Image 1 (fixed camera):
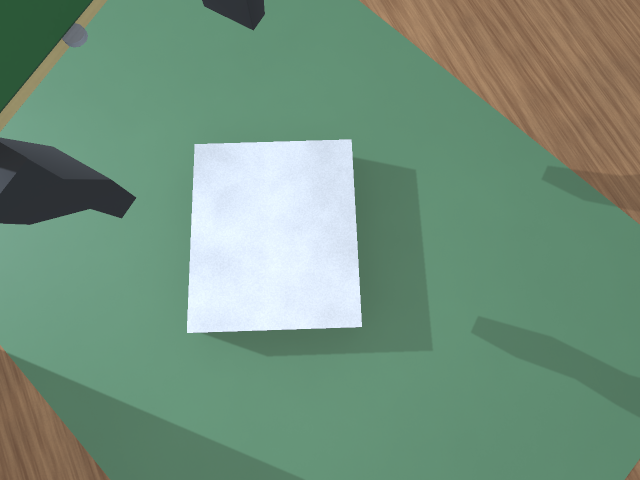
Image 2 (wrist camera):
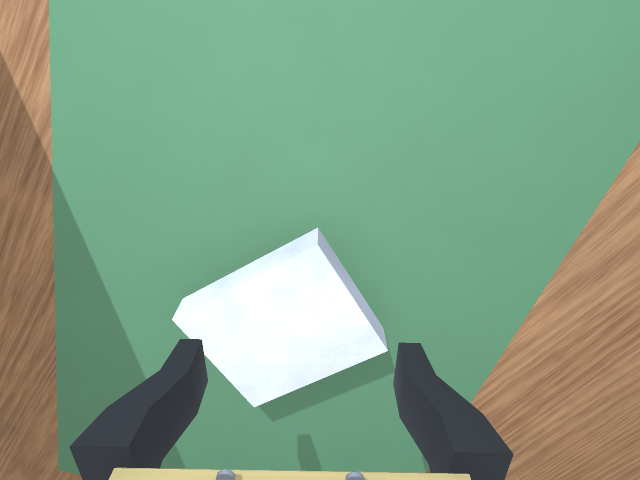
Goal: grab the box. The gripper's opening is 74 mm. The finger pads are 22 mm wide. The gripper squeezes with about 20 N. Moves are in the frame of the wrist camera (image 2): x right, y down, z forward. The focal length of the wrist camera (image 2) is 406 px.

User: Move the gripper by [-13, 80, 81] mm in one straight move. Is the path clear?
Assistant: Yes
